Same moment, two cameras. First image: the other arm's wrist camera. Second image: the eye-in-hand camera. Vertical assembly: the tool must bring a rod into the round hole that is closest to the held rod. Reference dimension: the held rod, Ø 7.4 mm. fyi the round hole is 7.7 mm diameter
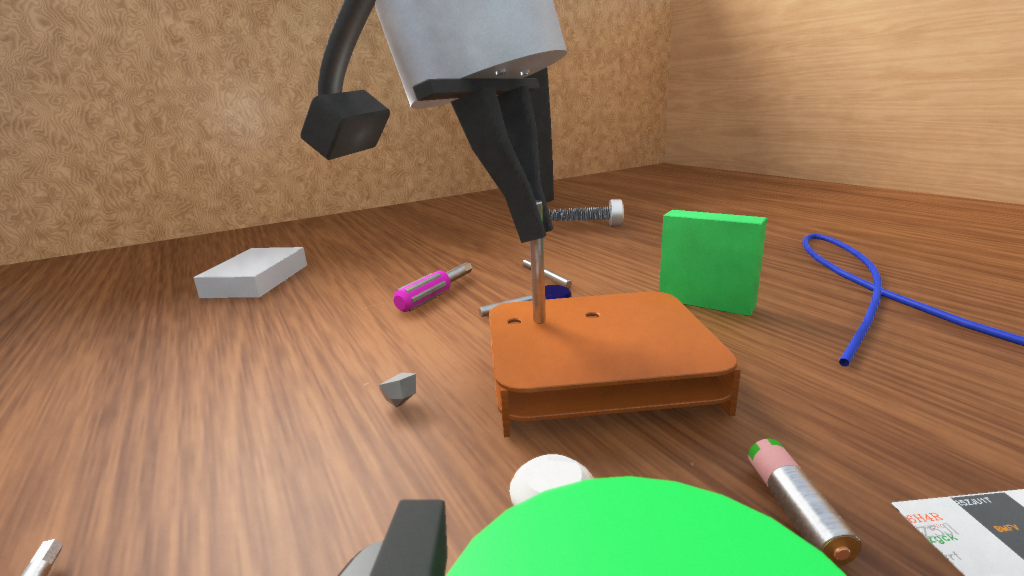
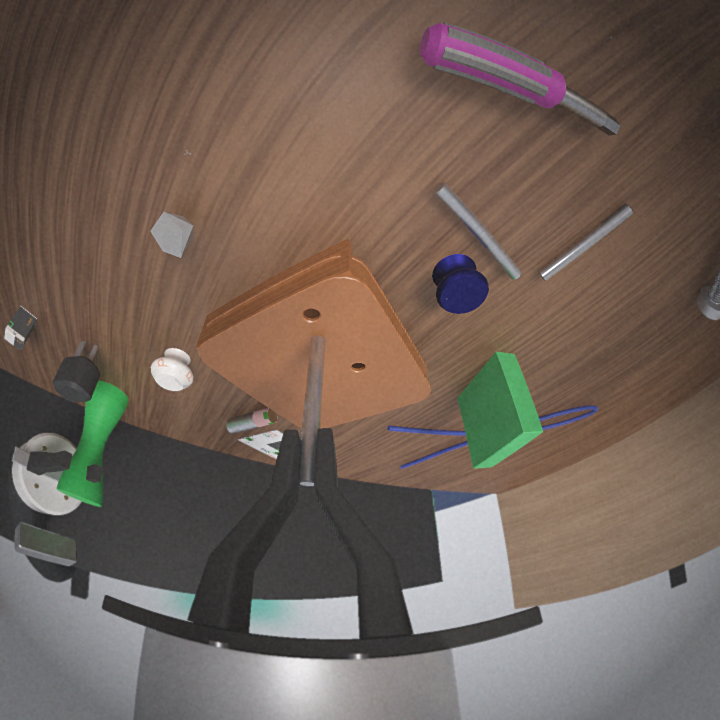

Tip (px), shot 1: (539, 321)
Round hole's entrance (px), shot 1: (514, 321)
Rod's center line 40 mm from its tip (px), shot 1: (537, 255)
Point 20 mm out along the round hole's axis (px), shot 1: (512, 289)
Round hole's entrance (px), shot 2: (311, 315)
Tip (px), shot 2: (318, 339)
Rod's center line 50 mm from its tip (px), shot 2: (310, 435)
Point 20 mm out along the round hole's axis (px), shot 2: (309, 349)
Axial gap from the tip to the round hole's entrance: 1.2 mm
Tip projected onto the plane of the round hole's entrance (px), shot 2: (318, 337)
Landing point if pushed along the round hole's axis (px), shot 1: (539, 323)
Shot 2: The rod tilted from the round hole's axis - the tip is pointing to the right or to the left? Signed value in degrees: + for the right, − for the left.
2
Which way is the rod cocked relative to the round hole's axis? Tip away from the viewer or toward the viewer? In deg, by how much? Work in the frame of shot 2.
Toward, 1°
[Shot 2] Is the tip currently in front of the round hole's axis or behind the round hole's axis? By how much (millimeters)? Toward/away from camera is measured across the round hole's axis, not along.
Behind, 14.5 mm
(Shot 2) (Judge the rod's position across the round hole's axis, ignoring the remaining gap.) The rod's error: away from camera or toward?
Away from the camera.
